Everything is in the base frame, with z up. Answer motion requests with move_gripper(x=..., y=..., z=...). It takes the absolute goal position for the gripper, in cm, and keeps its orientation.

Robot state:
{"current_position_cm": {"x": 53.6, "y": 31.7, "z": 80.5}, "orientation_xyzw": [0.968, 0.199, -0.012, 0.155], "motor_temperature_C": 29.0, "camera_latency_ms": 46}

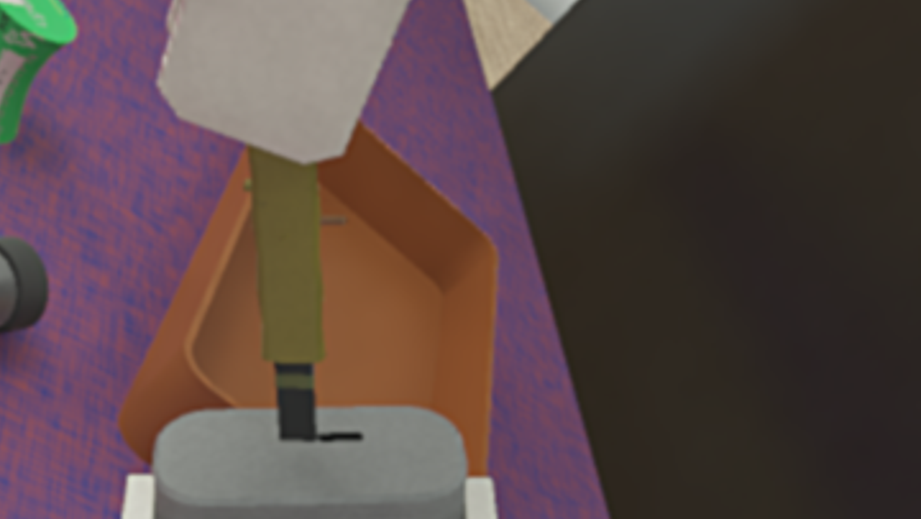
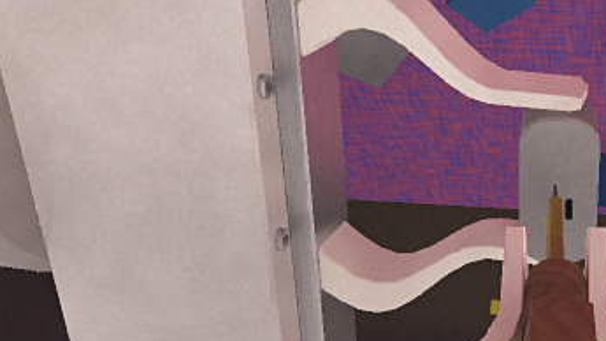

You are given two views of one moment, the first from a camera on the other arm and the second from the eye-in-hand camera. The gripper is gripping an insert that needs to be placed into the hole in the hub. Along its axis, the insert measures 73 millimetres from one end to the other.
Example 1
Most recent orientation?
[0.968, 0.199, -0.012, 0.155]

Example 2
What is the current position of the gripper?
{"x": 53.6, "y": 31.7, "z": 80.5}
